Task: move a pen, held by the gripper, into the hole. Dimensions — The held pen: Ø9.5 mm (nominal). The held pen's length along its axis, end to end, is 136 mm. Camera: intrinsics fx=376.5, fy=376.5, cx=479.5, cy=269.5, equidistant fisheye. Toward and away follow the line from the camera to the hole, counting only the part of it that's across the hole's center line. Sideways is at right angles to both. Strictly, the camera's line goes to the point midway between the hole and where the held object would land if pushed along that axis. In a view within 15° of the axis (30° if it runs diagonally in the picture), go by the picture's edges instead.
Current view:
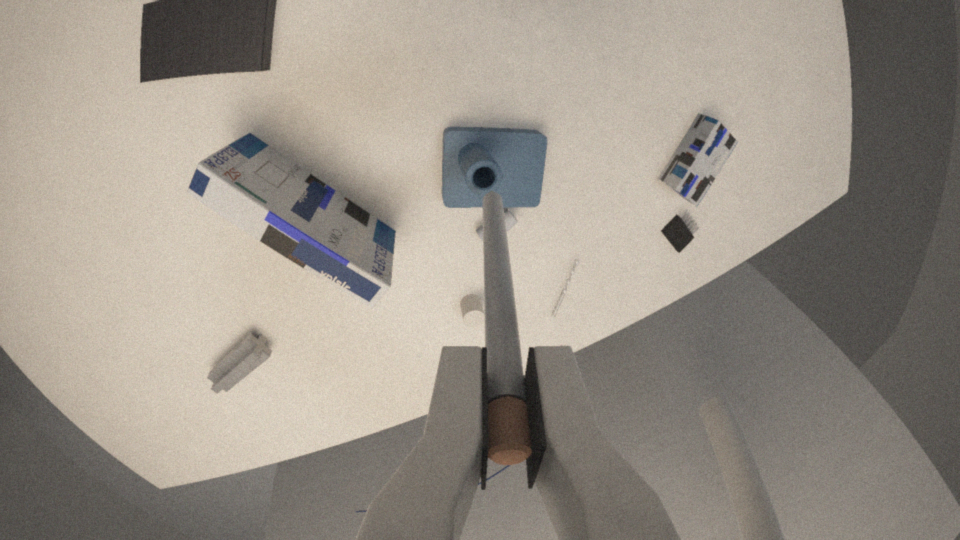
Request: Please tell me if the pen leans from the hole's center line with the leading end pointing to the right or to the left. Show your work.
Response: Leading end at [491, 191]
50 mm back along its center line: [495, 243]
If it were straight, that would be at [515, 237]
The difference has a component of 20.5 px to the left
At about 2.64 px/mm, that's 20.5 / 2.64 = 7.8 mm
Its rear end leans asin(7.8 / 50) = 9° that way, so its leading end points to the right
Answer: Right
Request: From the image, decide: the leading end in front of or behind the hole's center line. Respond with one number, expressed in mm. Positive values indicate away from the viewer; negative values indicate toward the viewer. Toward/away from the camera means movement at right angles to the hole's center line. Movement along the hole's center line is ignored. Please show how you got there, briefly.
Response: Leading end at [491, 191], hole at [484, 178]
Gap along the axis ≈ 13.7 mm
Pushed straight in, it lands at [487, 182]
Its miss has a component of 5.4 px away from the viewer
Scale that way ≈ 1.77 px/mm
Offset = 5.4 / 1.77 = 3.1 mm
Answer: 3.1
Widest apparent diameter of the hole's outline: 23 px
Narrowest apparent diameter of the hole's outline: 21 px
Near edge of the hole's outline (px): [479, 168]
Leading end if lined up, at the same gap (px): [488, 186]
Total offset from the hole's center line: 3.0 mm
